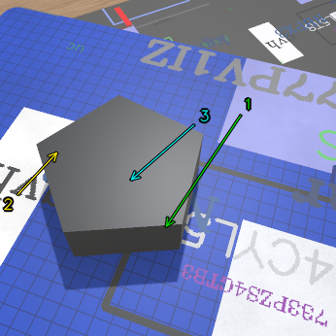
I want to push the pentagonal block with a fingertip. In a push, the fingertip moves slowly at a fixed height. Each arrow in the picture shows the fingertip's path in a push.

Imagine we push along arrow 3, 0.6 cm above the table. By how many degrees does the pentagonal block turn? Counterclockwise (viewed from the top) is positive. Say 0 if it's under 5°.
0
